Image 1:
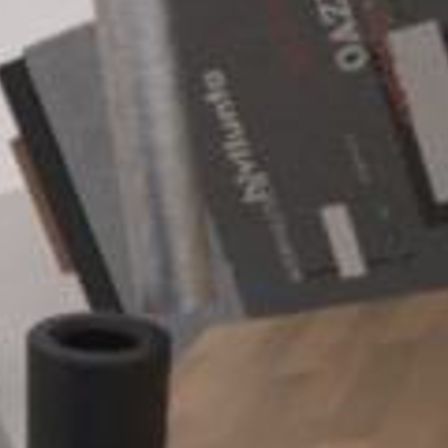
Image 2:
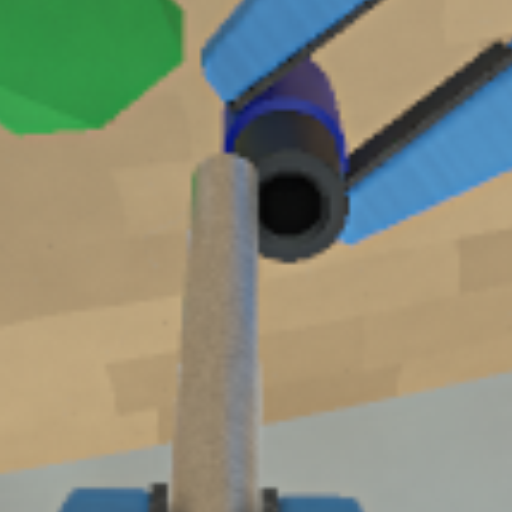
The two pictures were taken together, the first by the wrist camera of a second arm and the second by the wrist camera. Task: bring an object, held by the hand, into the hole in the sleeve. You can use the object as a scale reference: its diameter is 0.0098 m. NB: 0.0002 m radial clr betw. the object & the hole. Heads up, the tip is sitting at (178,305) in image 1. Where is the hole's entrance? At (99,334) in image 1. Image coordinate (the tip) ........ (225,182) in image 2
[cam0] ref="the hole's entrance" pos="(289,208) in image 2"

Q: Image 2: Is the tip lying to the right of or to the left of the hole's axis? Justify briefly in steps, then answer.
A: Tip at (225,182), hole at (289,208)
Gap along the axis ≈ 2.5 mm
Pushed straight in, it lands at (225,176)
Its miss has a component of 63.0 px to the left
Scale that way ≈ 6.8 px/mm
Offset = 63.0 / 6.8 = 9.3 mm
Answer: left
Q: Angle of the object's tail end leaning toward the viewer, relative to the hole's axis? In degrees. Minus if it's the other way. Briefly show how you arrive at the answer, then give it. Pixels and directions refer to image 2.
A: If it were straight, the object would be seen about 20° from end-on
It's seen about 34° from end-on
Its tail end leans 34 - 20 = 14° away from the viewer, so its tip points toward the viewer
Answer: -14
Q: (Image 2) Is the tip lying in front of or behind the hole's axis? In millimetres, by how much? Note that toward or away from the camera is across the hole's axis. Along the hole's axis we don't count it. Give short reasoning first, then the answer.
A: Image 2: tip at (225,182), hole at (289,208)
Image 1: tip at (178,305), hole at (99,334)
Let g be the gap along the axis, d the offset away from image 2's camera, and s the offset to the right in image 2
s ≈ -9.3 mm
In image 2 it looks -4.7 mm out along the axis: 0.36 g + 0.93 d + 0.06 s = -4.7
In image 1 it looks 3.9 mm out along the axis: 0.94 g + 0.2 d - 0.29 s = 3.9
Solving: g = 2.4 mm, d = -5.4 mm
Answer: in front, 5.4 mm
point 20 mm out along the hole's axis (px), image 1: (103,171)
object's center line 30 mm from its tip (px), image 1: (142,65)
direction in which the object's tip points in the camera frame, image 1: [0.15, 0.98, 0.10]
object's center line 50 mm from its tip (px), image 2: (216,424)
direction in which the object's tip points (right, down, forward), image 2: [0.00, -0.52, 0.86]
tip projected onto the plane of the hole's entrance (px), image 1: (177,324)
